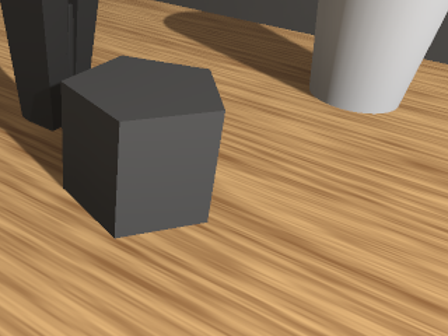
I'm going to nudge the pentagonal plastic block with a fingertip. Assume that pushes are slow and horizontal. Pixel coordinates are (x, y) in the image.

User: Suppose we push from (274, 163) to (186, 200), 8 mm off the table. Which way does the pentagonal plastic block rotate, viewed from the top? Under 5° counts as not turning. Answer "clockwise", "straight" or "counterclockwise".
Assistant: clockwise
